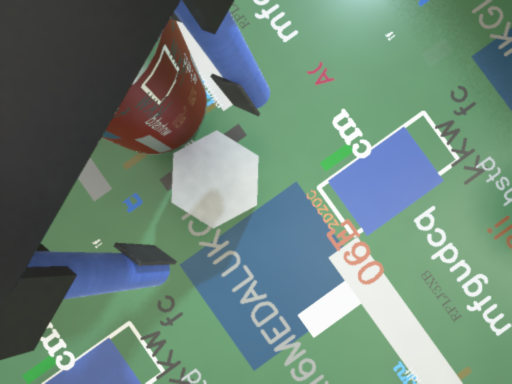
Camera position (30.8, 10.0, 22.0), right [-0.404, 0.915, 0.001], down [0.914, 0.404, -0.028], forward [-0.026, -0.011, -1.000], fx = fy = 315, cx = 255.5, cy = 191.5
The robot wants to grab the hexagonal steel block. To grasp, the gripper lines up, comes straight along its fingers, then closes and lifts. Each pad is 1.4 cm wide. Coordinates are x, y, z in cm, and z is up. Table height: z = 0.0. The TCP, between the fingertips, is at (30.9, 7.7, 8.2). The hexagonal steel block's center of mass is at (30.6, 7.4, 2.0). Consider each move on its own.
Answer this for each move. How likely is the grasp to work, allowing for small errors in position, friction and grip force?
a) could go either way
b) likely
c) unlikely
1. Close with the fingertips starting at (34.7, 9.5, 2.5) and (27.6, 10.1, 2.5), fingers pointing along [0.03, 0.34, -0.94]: a
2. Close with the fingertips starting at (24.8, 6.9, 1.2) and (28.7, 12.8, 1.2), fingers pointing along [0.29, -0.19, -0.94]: c
